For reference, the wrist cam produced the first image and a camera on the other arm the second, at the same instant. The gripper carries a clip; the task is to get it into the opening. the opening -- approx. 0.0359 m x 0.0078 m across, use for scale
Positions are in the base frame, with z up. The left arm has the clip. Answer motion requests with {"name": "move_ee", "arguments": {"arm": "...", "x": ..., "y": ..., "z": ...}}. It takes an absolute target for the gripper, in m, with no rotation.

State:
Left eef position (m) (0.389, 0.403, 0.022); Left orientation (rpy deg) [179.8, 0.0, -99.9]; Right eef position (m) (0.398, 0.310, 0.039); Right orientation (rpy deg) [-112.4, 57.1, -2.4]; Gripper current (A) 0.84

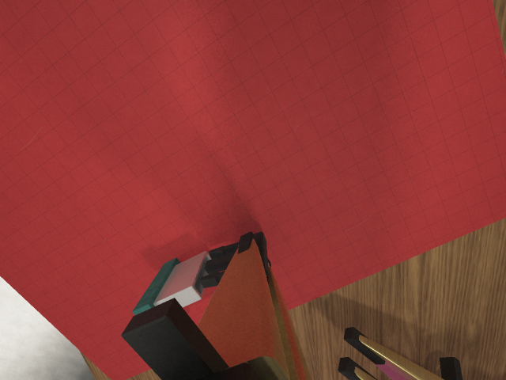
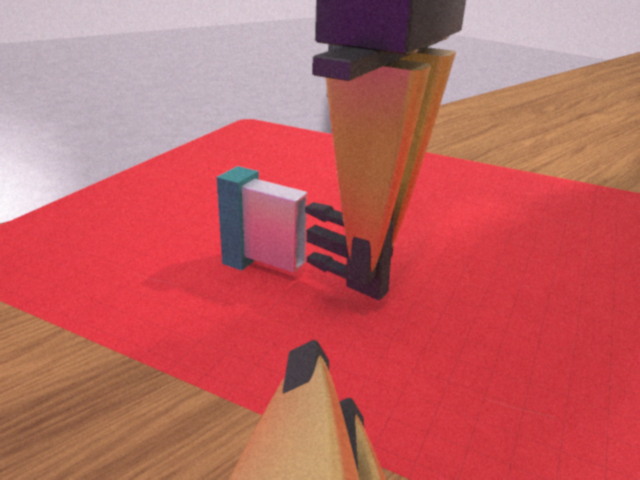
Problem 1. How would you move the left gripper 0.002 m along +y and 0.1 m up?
{"name": "move_ee", "arguments": {"arm": "left", "x": 0.389, "y": 0.405, "z": 0.122}}
